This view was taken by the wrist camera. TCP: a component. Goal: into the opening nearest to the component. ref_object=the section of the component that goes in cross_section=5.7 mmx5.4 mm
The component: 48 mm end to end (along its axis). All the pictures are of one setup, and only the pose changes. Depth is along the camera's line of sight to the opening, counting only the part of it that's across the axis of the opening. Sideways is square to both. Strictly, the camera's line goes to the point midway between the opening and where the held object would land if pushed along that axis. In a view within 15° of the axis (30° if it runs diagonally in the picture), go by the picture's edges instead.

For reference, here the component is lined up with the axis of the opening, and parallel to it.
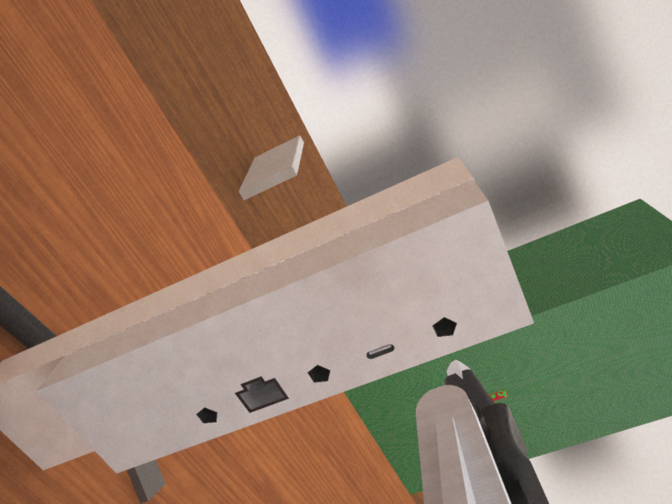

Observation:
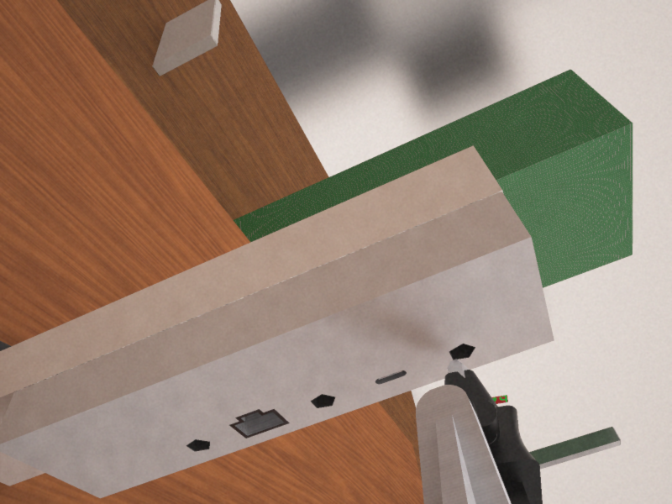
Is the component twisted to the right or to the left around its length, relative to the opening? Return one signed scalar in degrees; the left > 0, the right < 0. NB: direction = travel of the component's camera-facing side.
-11
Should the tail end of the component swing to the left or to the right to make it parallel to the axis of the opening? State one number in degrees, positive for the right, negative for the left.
2
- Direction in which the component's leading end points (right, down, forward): [0.02, -0.45, 0.89]

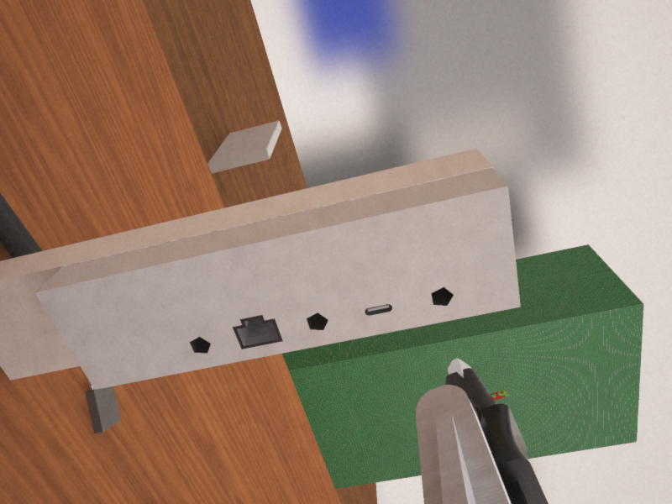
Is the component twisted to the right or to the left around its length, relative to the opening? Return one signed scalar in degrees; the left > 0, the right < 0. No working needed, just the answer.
12
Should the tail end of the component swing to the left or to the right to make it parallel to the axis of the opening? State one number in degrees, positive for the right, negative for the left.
1
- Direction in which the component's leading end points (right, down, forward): [0.03, -0.47, 0.88]
